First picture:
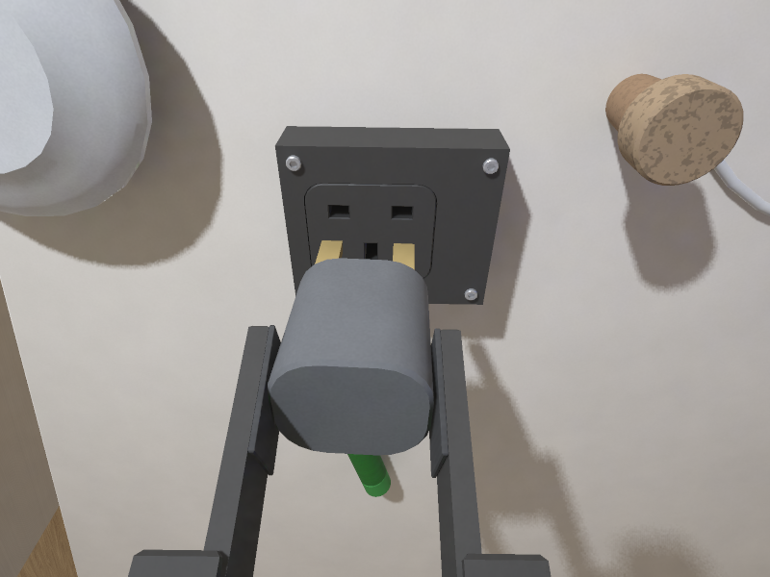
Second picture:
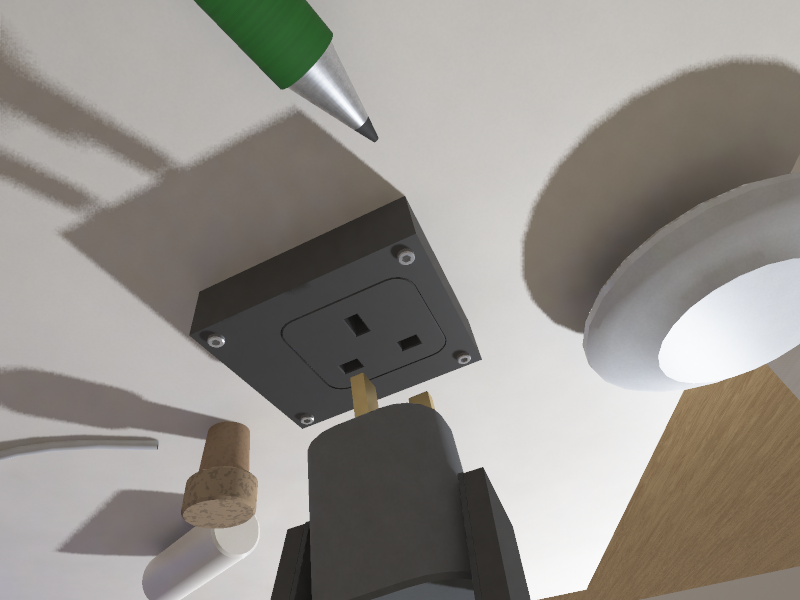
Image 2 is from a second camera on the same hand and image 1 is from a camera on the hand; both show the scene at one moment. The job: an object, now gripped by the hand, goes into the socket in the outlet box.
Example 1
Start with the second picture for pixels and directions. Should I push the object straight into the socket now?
Yes. It's lined up and straight, so slide it straight in.
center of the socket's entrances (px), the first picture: [370, 236]
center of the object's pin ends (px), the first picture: [368, 271]
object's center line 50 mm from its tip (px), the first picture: [352, 393]
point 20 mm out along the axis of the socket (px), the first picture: [368, 267]
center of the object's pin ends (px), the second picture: [374, 394]
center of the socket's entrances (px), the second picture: [367, 339]
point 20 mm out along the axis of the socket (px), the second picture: [373, 388]
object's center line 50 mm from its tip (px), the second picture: [403, 581]
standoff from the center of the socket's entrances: 22.1 mm
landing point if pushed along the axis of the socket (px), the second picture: [366, 338]
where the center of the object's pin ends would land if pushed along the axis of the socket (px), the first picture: [370, 236]
